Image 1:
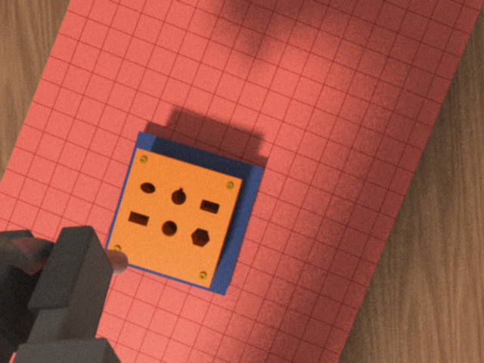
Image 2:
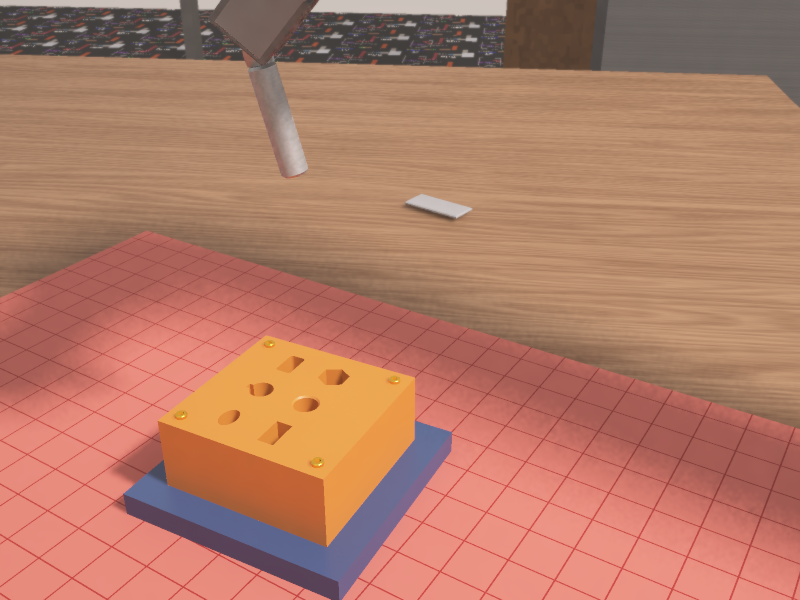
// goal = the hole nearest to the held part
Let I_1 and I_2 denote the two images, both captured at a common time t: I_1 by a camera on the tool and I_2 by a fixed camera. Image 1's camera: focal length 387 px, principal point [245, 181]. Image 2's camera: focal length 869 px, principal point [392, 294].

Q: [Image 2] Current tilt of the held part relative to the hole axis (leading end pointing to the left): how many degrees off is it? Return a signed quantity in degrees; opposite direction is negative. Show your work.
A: Leading end at [295, 174]
30 mm back along its center line: [264, 75]
If it were straight, that would be at [289, 72]
The difference has a component of 25.2 px to the left
At about 3.58 px/mm, that's 25.2 / 3.58 = 7.0 mm
Its rear end leans asin(7.0 / 30) = 13° that way, so its leading end points to the right
Answer: -13
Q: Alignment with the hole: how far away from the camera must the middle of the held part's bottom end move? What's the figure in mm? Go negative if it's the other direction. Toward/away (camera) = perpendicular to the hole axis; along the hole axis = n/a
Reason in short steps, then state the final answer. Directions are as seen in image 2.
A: Image 2: leading end at [295, 174], hole at [305, 403]
Image 1: leading end at [117, 262], hole at [169, 228]
Let g be the gap along the axis, d the offset away from image 2's camera, and s the offset to the right in image 2
s ≈ 1.1 mm
In image 2 it looks 67.7 mm out along the axis: 0.82 g + 0.57 d = 67.7
In image 1 it looks 21.8 mm out along the axis: 0.25 g - 0.94 d + 0.23 s = 21.8
Solving: g = 83.1 mm, d = -0.8 mm
Answer: 0.8
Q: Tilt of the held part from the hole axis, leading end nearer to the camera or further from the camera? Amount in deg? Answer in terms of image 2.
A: Nearer, 4°
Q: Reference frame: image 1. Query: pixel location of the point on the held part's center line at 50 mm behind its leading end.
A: [42, 256]
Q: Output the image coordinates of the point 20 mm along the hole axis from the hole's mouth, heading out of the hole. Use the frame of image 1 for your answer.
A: [161, 233]
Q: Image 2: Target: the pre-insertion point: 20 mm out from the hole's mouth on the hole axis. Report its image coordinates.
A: [302, 354]
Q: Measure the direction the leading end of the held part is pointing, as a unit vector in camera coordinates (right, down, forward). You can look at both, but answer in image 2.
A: [0.24, 0.87, 0.42]
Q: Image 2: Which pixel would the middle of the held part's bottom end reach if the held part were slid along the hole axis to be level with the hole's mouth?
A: [308, 404]
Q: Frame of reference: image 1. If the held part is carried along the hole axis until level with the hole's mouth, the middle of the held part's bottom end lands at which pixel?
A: [168, 230]
